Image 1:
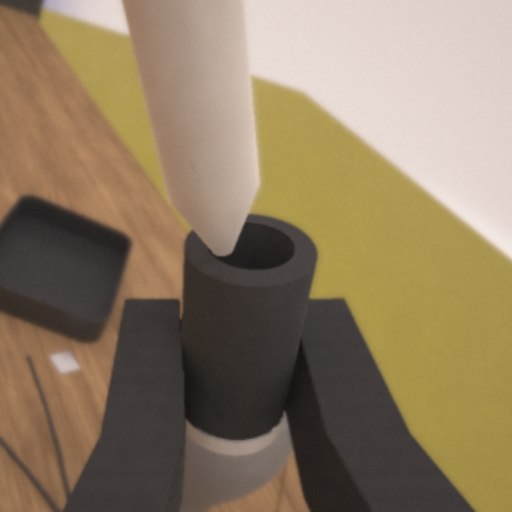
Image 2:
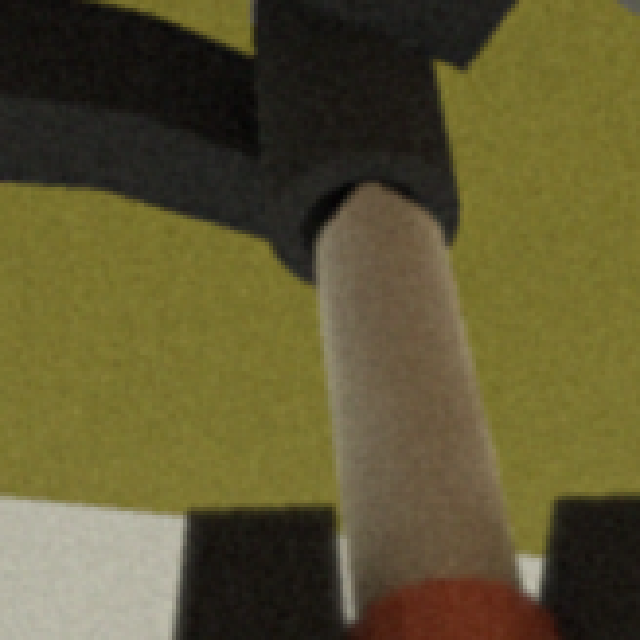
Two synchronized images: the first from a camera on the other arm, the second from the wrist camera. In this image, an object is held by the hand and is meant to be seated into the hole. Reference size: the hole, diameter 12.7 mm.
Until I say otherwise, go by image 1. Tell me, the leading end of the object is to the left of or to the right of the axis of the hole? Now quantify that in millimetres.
3.8 mm left
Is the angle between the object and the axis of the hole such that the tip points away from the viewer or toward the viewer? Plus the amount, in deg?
9° away
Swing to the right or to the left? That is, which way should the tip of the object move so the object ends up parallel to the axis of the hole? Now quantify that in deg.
10° left
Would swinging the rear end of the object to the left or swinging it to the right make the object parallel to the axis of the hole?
Right
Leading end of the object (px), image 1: (222, 249)
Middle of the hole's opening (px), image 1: (250, 244)
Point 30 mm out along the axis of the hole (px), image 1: (278, 11)
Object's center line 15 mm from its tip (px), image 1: (207, 156)
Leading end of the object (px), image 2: (369, 196)
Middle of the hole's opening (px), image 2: (364, 228)
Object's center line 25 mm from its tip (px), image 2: (395, 348)
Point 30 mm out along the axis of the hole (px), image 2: (396, 472)
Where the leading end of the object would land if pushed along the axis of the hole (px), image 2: (369, 193)
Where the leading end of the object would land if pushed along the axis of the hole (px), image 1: (222, 252)
